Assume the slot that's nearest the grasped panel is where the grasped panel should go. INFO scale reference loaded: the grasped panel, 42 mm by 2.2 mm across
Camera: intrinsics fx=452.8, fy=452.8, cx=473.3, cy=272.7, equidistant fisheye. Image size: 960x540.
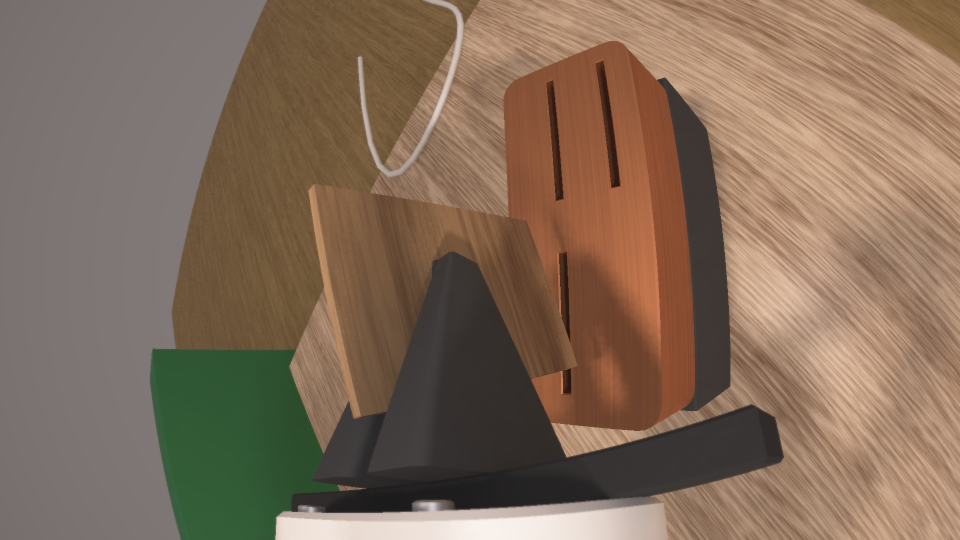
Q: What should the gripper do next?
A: Swing the grasped panel's tail end 3° toward the top of the picture, pivoting on its leading end. Turn it 19° clockwise, as seen from its tail end. Move the grasped panel 8.6 mm toward the bottom of the picture and 4.6 mm to the far side. Then push it straight in.
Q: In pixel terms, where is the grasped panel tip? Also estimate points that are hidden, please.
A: (549, 292)
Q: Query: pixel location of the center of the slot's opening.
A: (564, 322)
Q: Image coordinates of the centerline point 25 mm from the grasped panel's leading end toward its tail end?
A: (486, 292)
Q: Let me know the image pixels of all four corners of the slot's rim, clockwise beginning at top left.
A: (557, 253), (565, 251), (570, 393), (562, 393)
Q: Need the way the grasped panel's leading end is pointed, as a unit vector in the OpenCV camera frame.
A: [0.69, 0.03, 0.73]
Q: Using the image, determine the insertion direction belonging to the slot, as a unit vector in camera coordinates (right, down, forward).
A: [0.69, 0.08, 0.72]
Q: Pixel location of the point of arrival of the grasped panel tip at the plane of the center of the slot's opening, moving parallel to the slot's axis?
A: (578, 294)
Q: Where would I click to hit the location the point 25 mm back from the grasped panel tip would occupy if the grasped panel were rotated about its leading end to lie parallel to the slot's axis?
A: (485, 287)
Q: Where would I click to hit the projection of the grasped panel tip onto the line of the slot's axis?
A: (534, 323)
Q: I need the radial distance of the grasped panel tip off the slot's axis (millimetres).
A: 9.7
